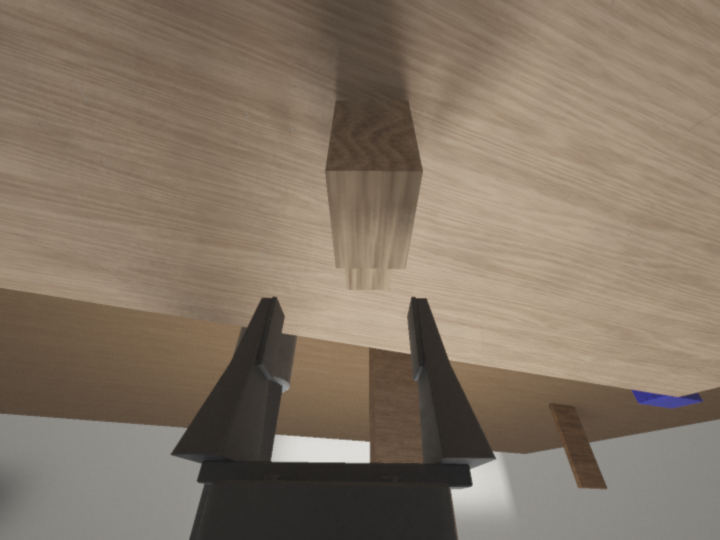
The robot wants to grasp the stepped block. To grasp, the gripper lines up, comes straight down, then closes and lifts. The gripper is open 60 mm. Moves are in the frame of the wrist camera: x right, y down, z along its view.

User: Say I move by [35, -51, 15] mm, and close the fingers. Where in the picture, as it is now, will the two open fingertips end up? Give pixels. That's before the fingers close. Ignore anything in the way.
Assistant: [355, 204] and [470, 204]

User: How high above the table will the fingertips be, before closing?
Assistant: 34 mm

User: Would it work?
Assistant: No.
